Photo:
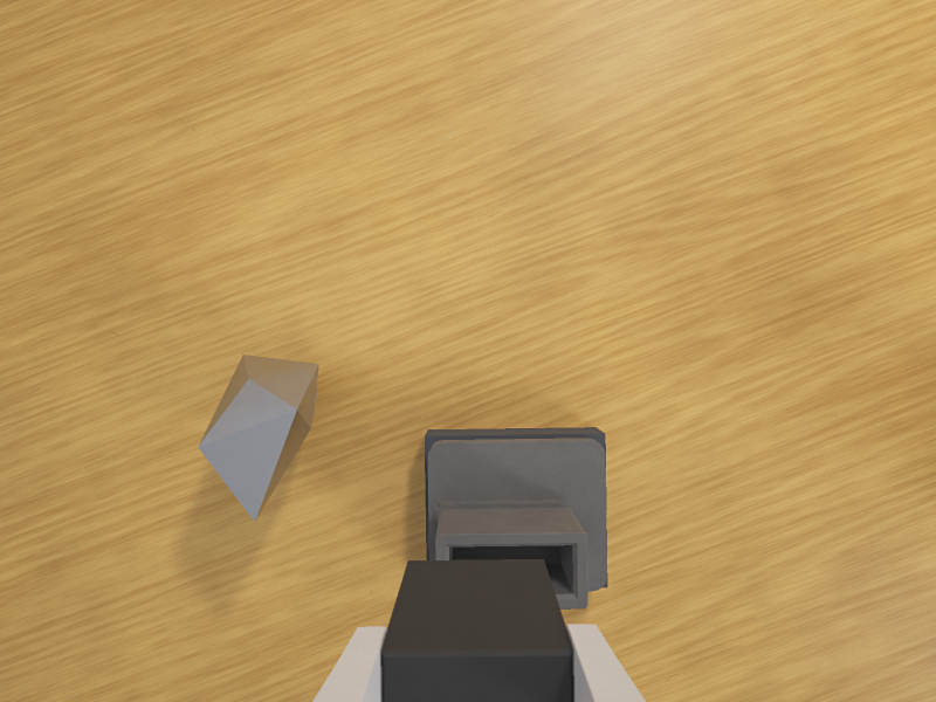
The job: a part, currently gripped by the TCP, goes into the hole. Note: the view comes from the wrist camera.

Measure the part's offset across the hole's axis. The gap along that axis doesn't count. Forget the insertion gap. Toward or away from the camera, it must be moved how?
Away from the camera
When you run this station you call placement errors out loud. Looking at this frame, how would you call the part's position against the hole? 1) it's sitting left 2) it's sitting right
1
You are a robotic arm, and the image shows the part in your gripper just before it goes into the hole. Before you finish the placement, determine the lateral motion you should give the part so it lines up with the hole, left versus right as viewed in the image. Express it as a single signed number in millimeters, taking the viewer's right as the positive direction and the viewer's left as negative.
+12.9 mm
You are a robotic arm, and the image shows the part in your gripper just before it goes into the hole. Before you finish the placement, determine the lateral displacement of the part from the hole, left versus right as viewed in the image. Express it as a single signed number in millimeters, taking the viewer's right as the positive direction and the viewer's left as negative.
-12.9 mm
